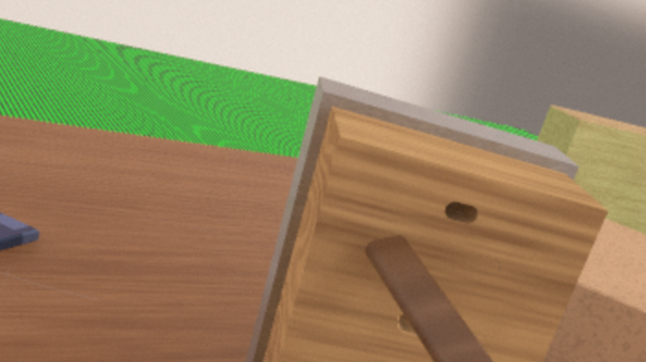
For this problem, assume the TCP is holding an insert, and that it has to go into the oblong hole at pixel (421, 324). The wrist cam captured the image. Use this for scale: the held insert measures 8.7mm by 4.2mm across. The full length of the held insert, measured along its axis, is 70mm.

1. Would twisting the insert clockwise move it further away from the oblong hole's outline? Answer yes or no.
No
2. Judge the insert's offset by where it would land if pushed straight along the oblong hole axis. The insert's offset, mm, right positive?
-1.6 mm
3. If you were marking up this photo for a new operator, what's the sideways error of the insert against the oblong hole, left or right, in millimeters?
Left, 1.6 mm
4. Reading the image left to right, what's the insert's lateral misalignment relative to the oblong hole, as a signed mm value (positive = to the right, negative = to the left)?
-1.6 mm
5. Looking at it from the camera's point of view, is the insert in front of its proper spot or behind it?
front
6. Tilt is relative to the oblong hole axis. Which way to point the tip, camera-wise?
Away from the camera.
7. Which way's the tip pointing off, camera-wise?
Toward the camera.
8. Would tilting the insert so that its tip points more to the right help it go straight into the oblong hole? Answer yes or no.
yes
